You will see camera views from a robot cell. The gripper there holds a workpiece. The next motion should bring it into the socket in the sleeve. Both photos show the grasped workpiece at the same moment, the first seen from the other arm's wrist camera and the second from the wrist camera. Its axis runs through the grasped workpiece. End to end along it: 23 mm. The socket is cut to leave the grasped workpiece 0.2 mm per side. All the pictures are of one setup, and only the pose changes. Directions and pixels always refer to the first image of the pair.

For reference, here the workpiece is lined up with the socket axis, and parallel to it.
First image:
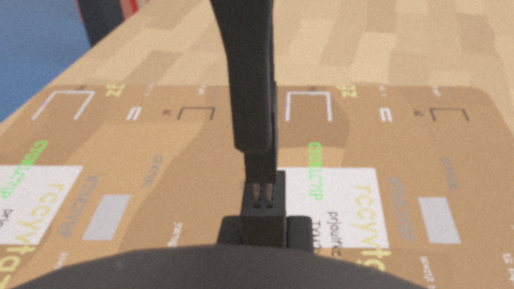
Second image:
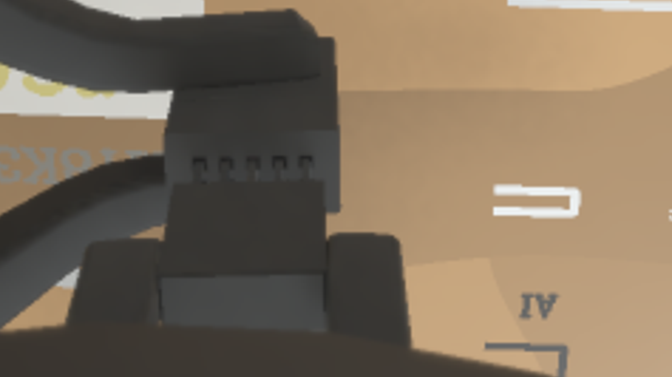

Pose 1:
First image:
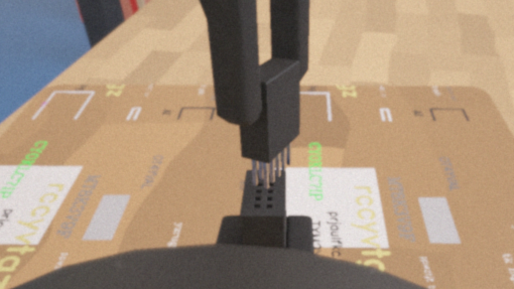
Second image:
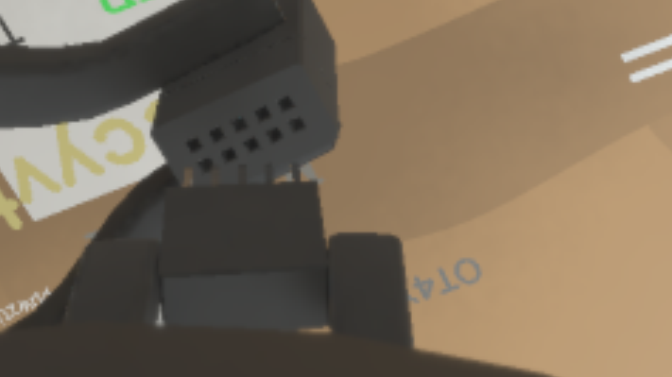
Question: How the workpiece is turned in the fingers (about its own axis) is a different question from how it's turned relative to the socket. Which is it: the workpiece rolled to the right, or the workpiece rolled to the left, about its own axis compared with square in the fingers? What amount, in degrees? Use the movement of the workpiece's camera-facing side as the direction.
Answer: 0°
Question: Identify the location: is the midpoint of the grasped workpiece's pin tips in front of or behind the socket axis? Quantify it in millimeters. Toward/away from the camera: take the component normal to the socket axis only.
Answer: in front, 1.2 mm
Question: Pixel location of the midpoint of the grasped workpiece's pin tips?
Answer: [272, 174]
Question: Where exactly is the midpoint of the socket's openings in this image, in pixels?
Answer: [264, 191]
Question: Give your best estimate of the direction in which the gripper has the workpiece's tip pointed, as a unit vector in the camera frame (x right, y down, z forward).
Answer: [0.00, 0.85, 0.53]

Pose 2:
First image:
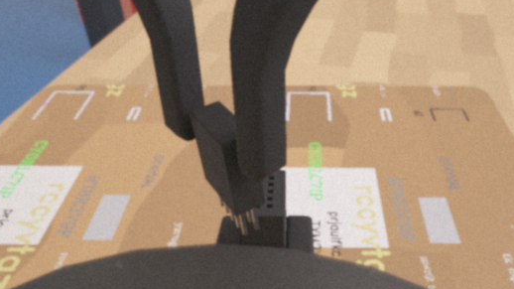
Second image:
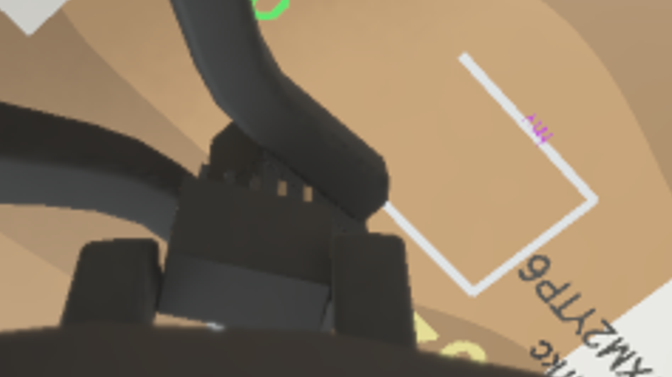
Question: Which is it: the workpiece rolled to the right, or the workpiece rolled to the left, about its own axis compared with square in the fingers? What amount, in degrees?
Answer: left, 15°
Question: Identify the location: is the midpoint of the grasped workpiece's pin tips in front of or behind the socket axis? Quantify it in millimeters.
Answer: in front, 8.5 mm
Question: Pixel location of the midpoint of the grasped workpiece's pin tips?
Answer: [239, 216]
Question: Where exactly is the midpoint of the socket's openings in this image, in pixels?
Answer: [264, 191]
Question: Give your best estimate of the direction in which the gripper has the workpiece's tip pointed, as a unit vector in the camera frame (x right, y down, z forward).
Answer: [0.07, 0.77, 0.63]

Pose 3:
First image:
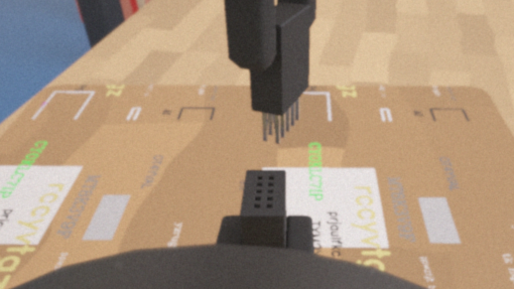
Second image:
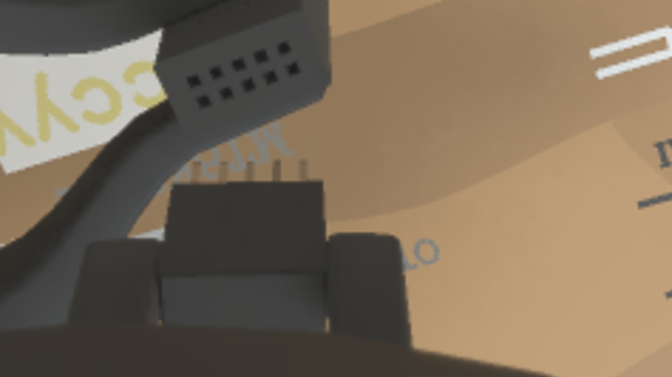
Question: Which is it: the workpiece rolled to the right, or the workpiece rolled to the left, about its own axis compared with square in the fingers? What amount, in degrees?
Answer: left, 1°
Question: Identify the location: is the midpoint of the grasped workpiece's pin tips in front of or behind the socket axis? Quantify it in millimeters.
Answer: in front, 0.5 mm
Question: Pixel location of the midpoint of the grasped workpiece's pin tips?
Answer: [282, 129]
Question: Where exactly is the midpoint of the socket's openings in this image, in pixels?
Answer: [264, 191]
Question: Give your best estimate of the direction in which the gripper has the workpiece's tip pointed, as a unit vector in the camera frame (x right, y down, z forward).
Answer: [0.00, 0.82, 0.57]

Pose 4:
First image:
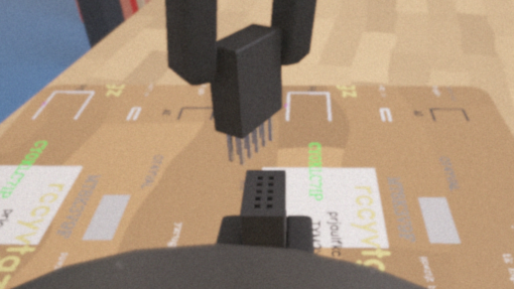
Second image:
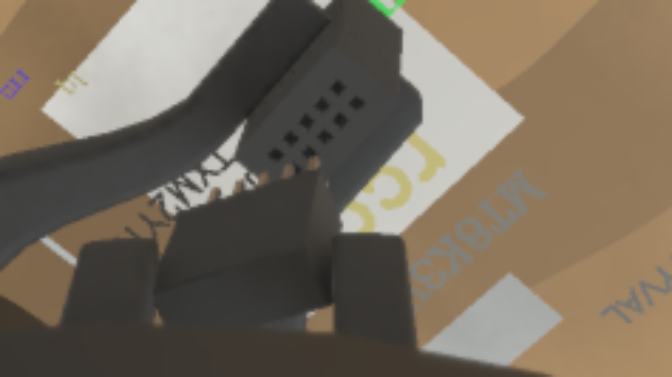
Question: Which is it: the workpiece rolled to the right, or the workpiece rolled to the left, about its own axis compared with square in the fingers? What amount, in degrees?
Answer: right, 19°
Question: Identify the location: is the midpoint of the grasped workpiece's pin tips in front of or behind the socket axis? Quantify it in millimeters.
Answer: in front, 2.9 mm
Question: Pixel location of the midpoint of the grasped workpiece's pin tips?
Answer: [252, 150]
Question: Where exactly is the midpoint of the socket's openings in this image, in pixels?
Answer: [264, 191]
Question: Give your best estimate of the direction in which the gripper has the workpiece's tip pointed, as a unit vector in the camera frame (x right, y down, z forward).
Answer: [0.00, 0.81, 0.58]
